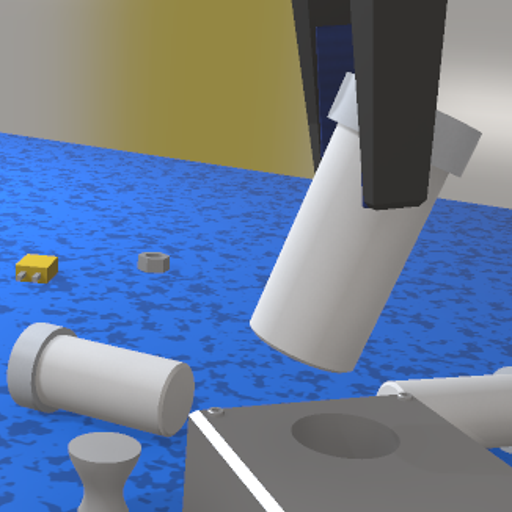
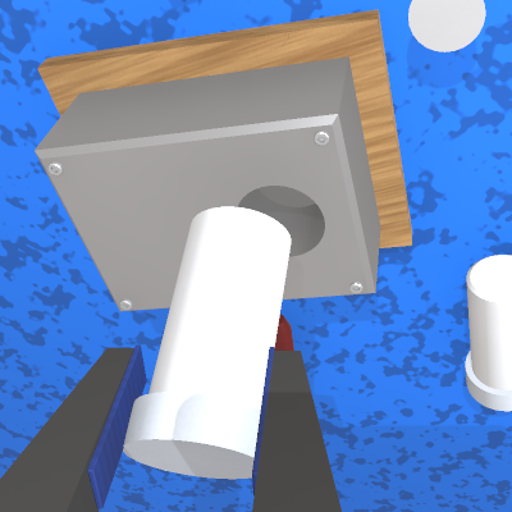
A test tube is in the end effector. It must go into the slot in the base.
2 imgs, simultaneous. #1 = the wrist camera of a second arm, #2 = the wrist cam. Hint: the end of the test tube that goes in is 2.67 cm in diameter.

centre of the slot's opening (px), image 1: [345, 434]
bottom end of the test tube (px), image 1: [300, 348]
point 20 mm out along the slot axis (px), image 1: [355, 360]
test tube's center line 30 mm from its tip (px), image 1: [355, 230]
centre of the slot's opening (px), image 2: [280, 222]
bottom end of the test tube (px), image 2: [241, 232]
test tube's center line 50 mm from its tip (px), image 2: [204, 416]
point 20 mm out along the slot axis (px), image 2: [269, 265]
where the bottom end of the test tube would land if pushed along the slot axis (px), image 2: [258, 178]
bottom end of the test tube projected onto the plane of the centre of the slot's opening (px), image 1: [289, 444]

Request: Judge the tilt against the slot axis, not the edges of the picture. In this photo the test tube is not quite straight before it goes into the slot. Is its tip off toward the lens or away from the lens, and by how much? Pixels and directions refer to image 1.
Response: Toward the lens, 5°

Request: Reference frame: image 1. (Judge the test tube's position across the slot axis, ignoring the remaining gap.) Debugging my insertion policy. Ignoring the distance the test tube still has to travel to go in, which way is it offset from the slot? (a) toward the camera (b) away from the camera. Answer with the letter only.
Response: a

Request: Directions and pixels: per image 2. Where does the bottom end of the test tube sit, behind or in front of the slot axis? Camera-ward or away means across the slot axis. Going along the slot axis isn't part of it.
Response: in front

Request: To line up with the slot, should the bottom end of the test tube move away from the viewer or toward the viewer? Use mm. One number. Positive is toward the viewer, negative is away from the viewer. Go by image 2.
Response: -14
